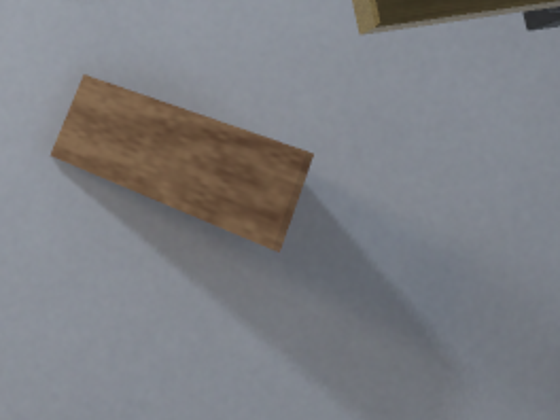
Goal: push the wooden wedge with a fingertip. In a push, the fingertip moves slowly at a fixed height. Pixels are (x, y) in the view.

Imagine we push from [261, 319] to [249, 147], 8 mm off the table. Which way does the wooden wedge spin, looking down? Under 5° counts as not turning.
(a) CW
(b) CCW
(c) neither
b
